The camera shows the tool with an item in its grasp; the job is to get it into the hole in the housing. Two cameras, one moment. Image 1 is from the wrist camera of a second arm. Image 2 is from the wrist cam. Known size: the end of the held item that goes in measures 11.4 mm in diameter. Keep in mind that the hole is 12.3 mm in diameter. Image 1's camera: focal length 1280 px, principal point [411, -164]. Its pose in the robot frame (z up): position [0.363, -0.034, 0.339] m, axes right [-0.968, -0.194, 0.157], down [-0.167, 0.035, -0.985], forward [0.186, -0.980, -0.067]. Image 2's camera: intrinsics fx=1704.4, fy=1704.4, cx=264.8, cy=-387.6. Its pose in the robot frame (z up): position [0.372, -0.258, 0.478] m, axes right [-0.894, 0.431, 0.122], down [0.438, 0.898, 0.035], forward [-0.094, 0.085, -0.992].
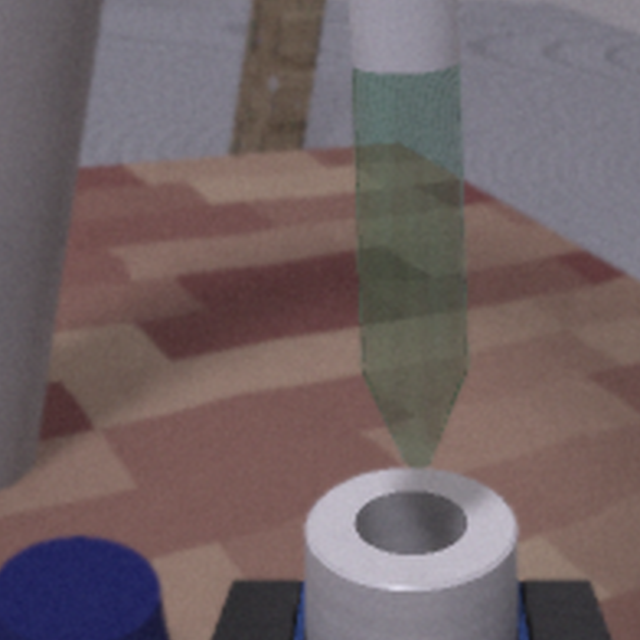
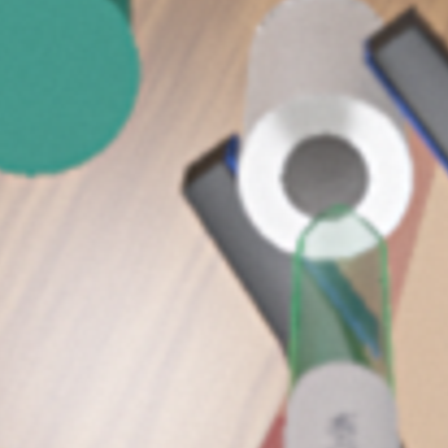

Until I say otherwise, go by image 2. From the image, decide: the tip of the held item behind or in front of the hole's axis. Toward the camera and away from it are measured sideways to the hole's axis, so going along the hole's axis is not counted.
Behind
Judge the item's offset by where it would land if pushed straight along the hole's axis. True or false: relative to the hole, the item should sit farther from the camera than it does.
False
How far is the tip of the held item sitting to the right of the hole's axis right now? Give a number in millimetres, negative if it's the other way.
1.8
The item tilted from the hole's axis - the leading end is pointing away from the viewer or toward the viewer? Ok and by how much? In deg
Toward, 1 degree
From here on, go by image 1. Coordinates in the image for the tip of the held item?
[417, 461]
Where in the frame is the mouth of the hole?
[411, 521]
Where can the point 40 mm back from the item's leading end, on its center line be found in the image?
[406, 92]
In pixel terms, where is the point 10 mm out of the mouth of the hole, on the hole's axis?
[411, 431]
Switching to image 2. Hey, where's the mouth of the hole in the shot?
[325, 177]
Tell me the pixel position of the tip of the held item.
[340, 214]
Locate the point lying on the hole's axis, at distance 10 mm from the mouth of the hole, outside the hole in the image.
[326, 212]
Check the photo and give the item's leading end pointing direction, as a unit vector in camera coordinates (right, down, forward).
[0.04, -0.13, 0.99]
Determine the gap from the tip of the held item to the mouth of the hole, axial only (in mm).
7.9 mm
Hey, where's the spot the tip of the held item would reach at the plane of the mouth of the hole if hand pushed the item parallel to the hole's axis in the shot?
[339, 187]
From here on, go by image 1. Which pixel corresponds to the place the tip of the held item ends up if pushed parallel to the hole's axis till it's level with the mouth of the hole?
[417, 533]
